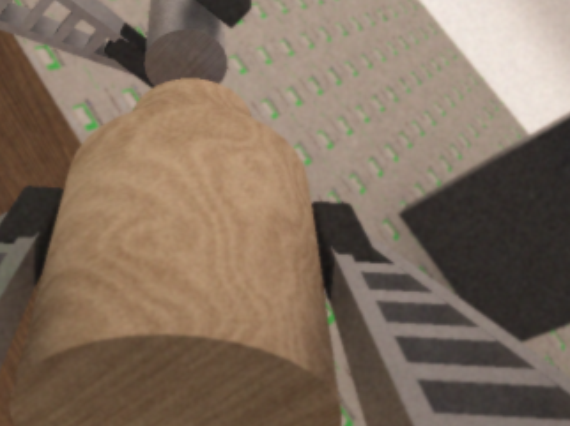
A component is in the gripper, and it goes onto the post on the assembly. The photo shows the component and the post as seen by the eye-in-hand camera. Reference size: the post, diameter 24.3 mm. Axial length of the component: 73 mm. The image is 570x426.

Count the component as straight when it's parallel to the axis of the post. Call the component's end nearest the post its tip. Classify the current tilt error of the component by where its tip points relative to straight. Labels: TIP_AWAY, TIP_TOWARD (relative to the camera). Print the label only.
TIP_TOWARD

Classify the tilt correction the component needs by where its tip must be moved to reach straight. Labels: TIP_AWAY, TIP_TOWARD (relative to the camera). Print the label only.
TIP_AWAY

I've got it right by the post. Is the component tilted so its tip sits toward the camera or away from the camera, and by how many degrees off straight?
Tip toward the camera, 3°

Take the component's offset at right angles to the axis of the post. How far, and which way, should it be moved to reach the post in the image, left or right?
1.3 mm left

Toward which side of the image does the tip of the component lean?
Right

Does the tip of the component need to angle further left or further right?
Further left
